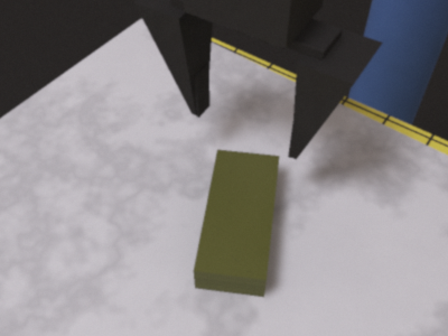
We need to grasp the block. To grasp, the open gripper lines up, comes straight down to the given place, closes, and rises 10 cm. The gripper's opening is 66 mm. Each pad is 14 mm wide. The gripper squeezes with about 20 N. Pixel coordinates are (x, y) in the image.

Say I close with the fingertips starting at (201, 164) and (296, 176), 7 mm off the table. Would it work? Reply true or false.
true
